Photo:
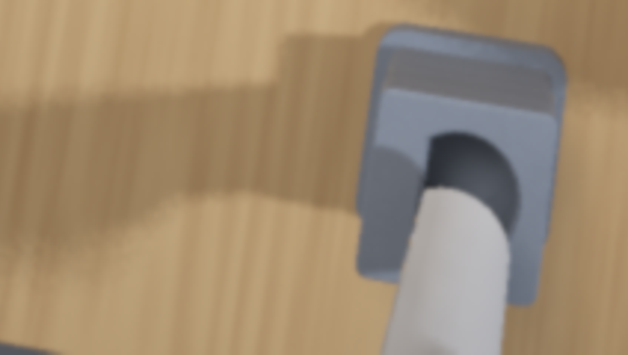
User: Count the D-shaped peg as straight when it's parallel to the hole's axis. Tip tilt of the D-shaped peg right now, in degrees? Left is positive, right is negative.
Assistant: -4°
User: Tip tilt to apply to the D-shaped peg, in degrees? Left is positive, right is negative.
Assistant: +4°
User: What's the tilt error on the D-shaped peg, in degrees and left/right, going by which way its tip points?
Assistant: 4° right
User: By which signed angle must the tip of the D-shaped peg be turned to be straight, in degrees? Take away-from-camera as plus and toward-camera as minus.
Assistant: +7°
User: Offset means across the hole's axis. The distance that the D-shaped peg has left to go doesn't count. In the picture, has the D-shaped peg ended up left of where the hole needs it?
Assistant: Yes
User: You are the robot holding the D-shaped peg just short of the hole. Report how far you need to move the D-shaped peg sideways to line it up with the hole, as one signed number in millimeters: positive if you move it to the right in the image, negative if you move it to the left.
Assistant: +0.6 mm
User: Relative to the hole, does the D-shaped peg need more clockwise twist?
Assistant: No.
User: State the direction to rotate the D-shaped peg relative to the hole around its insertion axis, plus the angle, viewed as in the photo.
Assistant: counterclockwise, 9°
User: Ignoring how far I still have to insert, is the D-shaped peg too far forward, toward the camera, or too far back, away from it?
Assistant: It's too far back.
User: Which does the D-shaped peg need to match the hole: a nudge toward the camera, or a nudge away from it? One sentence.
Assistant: It needs a nudge toward the camera.
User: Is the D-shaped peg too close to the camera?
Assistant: No.
